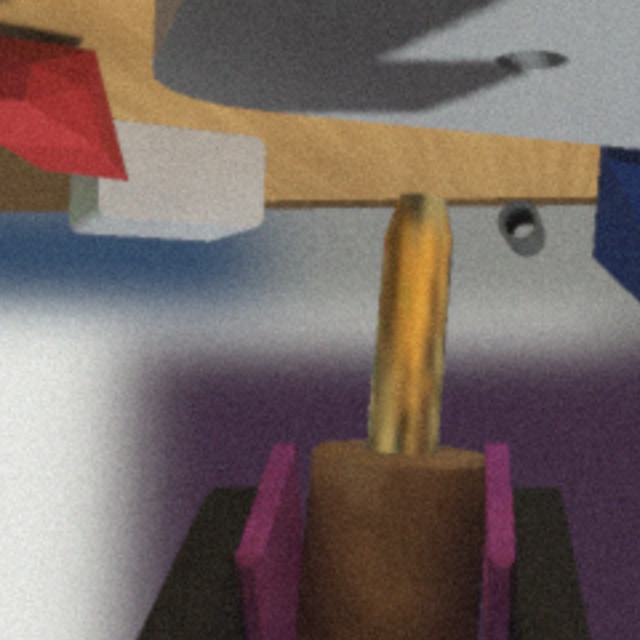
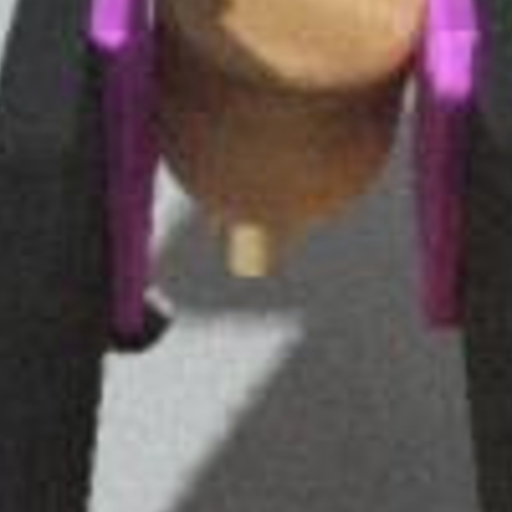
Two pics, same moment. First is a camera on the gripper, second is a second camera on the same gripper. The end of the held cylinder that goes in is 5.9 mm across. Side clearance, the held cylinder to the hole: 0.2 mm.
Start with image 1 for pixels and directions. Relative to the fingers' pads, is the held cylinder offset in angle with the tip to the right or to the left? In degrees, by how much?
right, 4 degrees

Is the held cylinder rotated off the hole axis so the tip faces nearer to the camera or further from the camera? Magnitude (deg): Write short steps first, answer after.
Tip at x=422, y=197
30 mm back along its center line: x=393, y=555
If it were straight, that would be at x=420, y=556
The difference has a component of 0.1 px nearer to the camera
At about 2.63 px/mm, that's 0.1 / 2.63 = 0.0 mm
Its back end leans asin(0.0 / 30) = 0° that way
So: 0 degrees

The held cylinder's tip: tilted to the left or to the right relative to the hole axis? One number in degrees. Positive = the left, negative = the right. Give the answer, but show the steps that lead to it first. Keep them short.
Tip at x=422, y=197
30 mm back along its center line: x=393, y=555
If it were straight, that would be at x=420, y=556
The difference has a component of 26.9 px to the left
At about 12.09 px/mm, that's 26.9 / 12.09 = 2.2 mm
Its back end leans asin(2.2 / 30) = 4° that way, so its tip points to the right
So: -4
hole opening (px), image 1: x=530, y=62
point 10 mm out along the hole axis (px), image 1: x=531, y=175
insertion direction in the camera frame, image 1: [0.00, -0.99, 0.11]
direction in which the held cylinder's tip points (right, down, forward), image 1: [0.07, -0.99, 0.11]
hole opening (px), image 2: x=130, y=313
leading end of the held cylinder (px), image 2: x=251, y=251
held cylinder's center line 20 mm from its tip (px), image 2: x=270, y=129
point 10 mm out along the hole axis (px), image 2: x=120, y=264
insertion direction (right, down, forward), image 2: [0.00, 0.51, 0.86]
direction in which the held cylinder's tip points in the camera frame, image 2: [-0.07, 0.51, 0.86]
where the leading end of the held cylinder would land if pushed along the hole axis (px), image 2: x=253, y=310
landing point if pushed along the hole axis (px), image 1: x=422, y=63
